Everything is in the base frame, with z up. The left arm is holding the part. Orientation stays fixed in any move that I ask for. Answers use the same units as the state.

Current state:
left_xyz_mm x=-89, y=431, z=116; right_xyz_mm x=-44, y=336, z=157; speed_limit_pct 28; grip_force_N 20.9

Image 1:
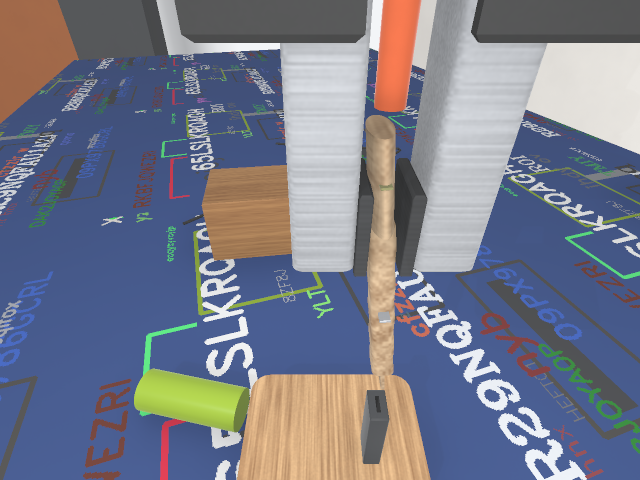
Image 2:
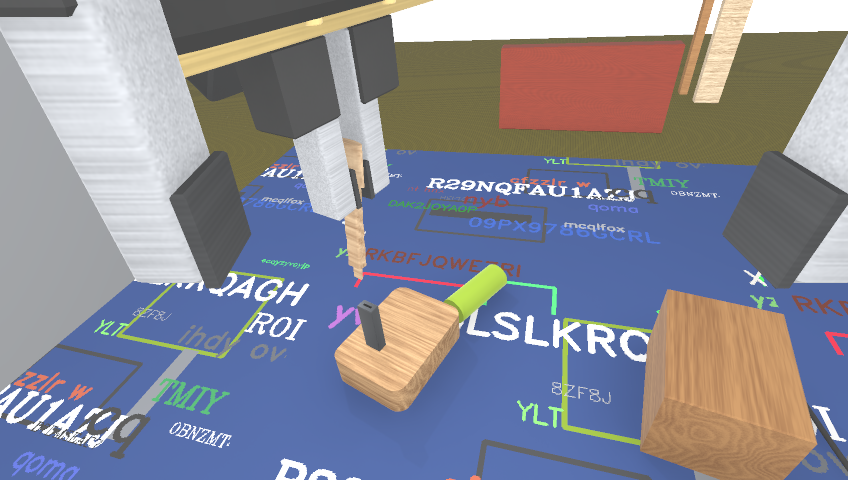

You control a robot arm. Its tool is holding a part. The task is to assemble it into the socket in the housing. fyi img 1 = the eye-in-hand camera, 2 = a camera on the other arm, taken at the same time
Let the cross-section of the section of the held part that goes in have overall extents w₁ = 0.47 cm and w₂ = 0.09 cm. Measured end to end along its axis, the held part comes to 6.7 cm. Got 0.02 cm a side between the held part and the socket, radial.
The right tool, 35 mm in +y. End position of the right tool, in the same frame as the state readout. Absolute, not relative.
x=-44, y=371, z=157

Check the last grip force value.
20.9 N
